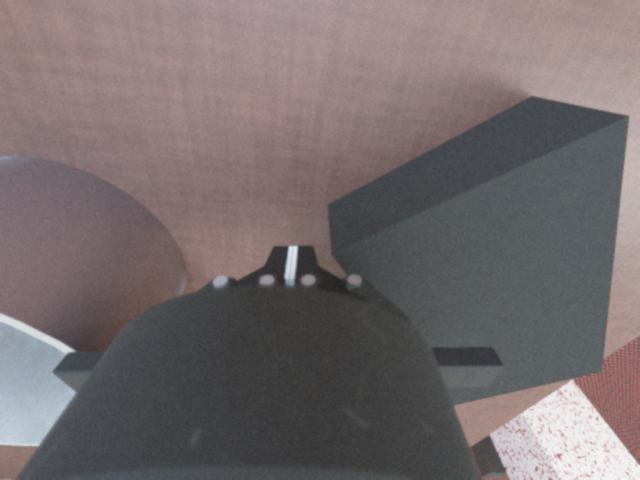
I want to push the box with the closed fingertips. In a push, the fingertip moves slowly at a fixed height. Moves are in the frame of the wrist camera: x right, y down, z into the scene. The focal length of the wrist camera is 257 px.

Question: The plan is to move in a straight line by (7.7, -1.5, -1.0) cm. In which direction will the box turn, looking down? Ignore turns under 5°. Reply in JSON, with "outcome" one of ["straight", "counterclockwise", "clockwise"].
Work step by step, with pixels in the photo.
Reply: The push goes from (294, 258) to (495, 222).
In the photo, it goes mostly right.
The center of mass is at (476, 295). Projected to the push's height, it's at (480, 301).
The push's line passes above the center of mass.
Pushing right, above the center of mass, turns it clockwise.
Answer: {"outcome": "clockwise"}

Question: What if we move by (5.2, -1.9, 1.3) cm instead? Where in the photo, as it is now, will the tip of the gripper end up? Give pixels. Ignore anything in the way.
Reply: (407, 215)
